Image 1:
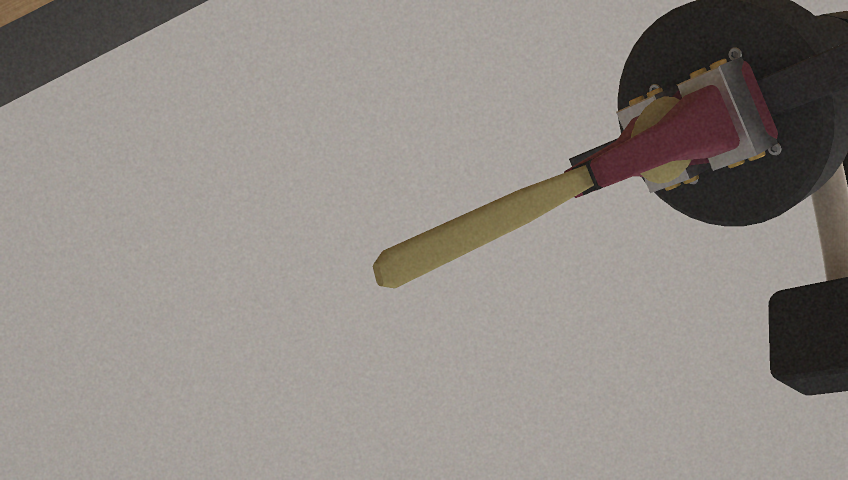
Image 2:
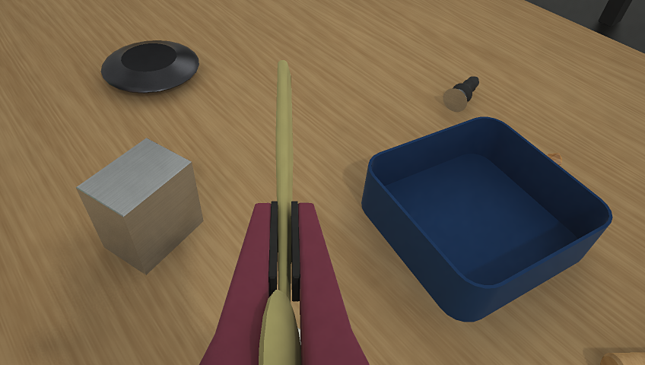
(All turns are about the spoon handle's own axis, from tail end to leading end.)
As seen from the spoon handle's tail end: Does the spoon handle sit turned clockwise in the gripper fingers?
No

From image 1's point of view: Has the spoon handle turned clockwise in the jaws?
Yes

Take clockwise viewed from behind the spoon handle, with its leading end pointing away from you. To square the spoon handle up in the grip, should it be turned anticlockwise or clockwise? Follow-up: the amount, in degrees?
Clockwise, 14 degrees
